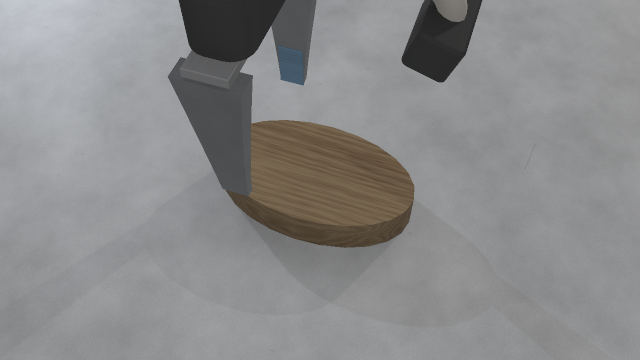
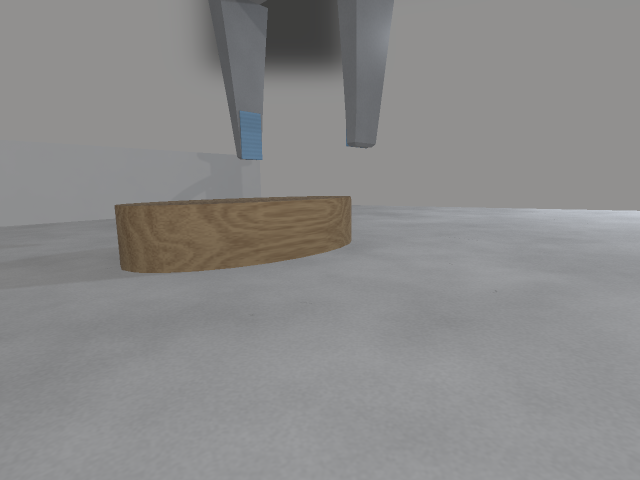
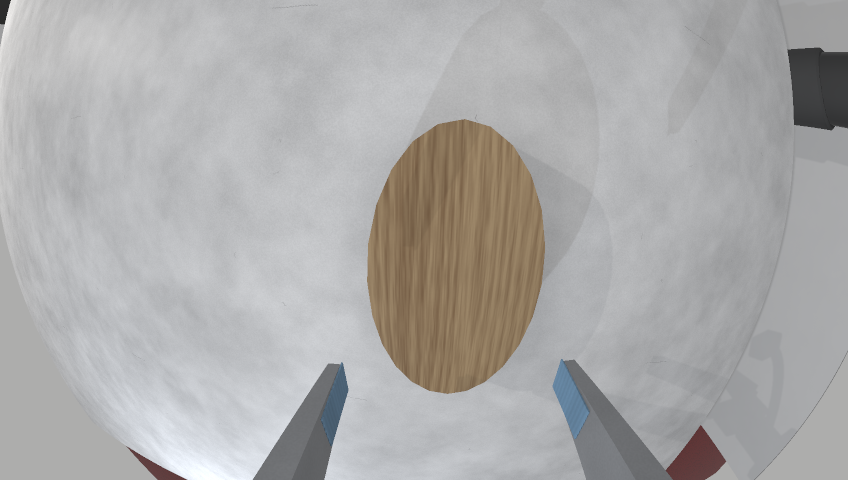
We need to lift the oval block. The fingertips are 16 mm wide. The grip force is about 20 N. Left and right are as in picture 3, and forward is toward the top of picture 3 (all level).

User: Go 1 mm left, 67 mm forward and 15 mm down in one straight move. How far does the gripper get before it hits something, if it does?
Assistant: All the way
